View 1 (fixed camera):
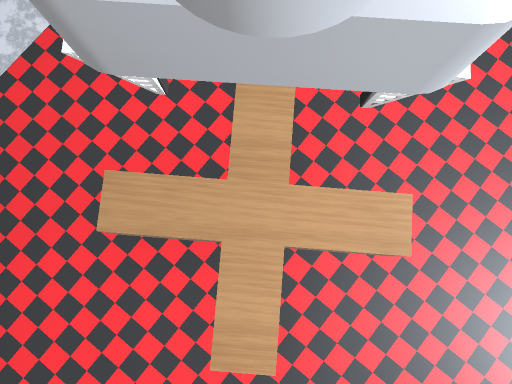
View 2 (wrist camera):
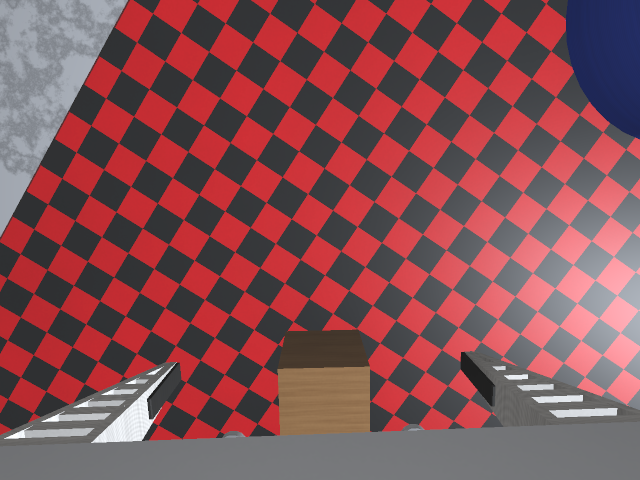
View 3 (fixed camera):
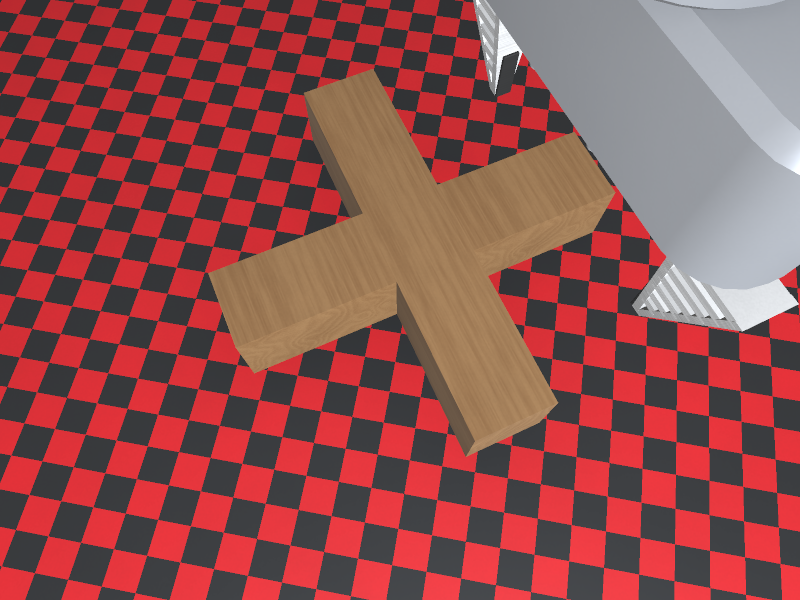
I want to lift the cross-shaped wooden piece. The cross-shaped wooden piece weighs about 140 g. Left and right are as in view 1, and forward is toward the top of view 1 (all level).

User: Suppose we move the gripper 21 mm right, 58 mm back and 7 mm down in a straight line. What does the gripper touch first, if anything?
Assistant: The cross-shaped wooden piece
